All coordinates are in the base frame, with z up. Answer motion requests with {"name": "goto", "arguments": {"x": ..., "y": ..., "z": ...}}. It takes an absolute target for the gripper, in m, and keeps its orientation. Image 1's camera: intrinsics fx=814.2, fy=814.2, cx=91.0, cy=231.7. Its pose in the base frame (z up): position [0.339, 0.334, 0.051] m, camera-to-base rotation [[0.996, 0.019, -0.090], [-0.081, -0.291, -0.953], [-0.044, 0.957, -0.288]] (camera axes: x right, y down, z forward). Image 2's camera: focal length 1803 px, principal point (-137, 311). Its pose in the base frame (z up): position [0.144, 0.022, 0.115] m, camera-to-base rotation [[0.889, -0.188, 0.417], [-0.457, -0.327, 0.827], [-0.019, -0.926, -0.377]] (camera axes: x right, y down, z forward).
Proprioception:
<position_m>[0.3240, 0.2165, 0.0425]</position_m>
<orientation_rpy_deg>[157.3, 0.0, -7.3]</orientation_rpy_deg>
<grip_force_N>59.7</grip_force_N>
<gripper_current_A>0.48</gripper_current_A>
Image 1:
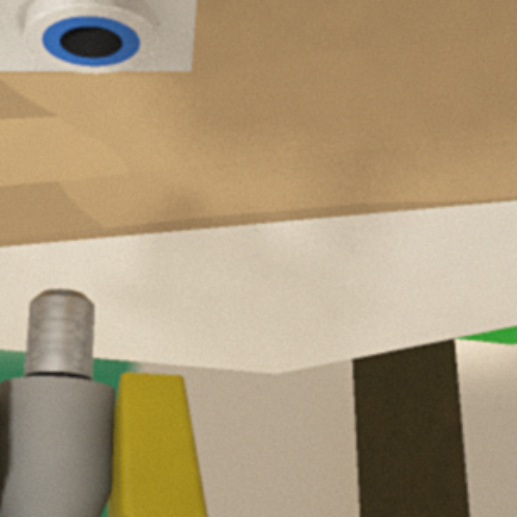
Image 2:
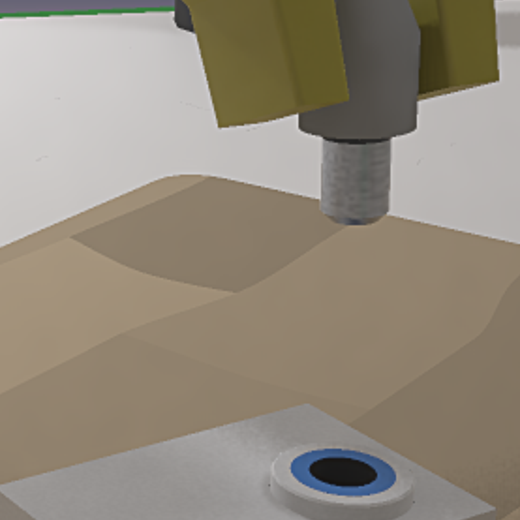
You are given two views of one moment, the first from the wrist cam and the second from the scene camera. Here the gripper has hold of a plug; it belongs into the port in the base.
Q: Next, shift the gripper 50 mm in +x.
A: {"name": "goto", "arguments": {"x": 0.3740, "y": 0.2165, "z": 0.0425}}
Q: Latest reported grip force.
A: 59.7 N
